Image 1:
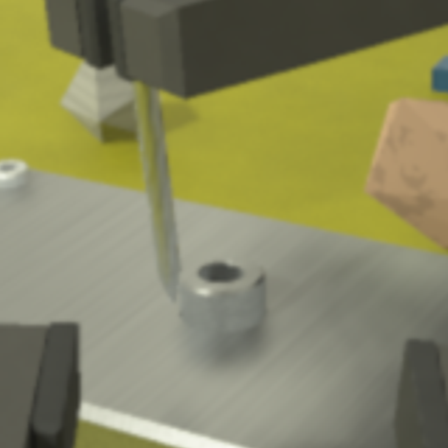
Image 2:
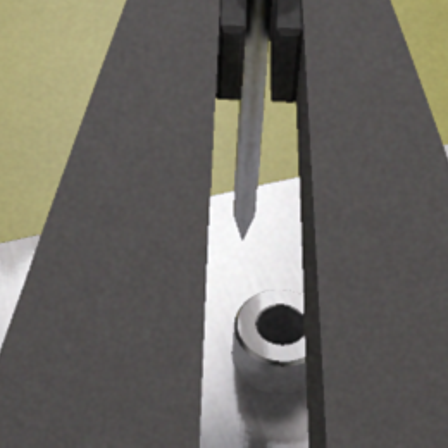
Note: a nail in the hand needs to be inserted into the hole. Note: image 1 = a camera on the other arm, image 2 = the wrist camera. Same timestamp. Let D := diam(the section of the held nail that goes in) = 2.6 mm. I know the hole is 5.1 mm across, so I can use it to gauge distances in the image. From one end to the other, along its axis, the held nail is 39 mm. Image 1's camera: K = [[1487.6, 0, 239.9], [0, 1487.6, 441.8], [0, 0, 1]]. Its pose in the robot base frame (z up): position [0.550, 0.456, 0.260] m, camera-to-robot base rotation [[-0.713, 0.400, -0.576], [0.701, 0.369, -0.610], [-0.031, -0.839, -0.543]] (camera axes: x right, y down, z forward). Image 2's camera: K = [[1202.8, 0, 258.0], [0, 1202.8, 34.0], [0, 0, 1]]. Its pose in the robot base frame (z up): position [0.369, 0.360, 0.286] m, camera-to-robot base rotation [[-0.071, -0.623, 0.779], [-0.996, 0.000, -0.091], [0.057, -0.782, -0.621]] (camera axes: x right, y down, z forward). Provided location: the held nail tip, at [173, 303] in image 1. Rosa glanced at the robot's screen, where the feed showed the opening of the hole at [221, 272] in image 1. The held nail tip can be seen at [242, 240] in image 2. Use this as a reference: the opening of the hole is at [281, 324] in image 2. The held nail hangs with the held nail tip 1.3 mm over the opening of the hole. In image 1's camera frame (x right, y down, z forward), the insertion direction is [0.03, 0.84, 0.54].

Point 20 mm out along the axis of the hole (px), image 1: [214, 100]
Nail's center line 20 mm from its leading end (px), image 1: [150, 127]
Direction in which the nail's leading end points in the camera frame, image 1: [0.09, 0.81, 0.58]
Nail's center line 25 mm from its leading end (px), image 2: [255, 53]
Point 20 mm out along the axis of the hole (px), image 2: [296, 188]
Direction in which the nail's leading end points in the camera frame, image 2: [-0.06, 0.82, 0.56]
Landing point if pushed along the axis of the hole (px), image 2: [241, 248]
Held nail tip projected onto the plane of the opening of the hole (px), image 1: [174, 314]
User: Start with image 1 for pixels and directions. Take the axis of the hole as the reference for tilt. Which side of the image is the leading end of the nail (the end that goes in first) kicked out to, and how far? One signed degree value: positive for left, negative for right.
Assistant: -3°
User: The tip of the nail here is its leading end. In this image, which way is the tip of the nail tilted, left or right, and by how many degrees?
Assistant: Right, 3 degrees
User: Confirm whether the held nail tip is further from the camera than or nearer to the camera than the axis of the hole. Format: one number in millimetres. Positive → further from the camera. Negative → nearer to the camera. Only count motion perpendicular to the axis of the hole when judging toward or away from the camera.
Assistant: -10
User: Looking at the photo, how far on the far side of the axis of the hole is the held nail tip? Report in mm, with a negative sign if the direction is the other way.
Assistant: -10
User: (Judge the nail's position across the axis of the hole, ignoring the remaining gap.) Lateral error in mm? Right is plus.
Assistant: -5 mm
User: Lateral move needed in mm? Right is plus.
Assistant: 5 mm
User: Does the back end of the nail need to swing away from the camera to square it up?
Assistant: Yes
